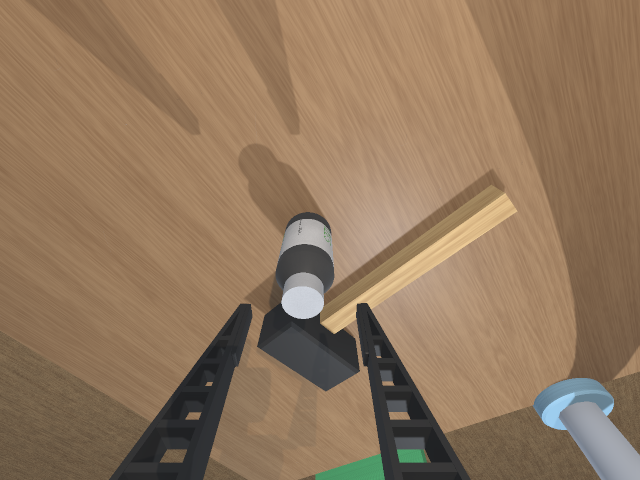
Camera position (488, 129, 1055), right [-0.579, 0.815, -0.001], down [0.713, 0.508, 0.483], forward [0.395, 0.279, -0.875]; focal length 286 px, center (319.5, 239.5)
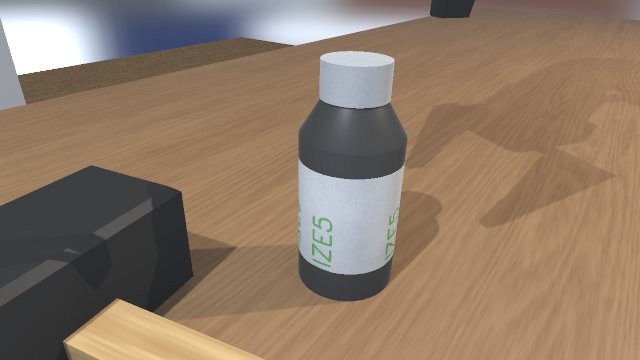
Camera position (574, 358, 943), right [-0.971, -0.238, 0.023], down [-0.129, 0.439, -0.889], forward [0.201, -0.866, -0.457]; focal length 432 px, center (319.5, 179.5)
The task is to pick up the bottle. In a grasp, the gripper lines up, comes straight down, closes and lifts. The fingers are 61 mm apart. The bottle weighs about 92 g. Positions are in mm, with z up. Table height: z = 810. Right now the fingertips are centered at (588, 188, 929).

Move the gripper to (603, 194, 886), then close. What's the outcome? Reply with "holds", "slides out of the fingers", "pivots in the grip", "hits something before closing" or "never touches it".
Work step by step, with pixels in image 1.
Open fingertips: (260, 285) and (343, 285)
Their height above the table: 76 mm
Way in: clear.
The fingers overlap it by 24 mm from their tips.
Width at the pads: 35 mm
Once gripped, the pads press on it about 30° from head-on.
Weight: about 92 g
Center of mass: (306, 257), 4 mm horizontally from the middle of where it's gripped
The pads can hold that.
Answer: holds

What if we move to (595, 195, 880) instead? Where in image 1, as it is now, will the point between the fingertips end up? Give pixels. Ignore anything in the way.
(309, 273)

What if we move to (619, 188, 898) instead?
(282, 306)
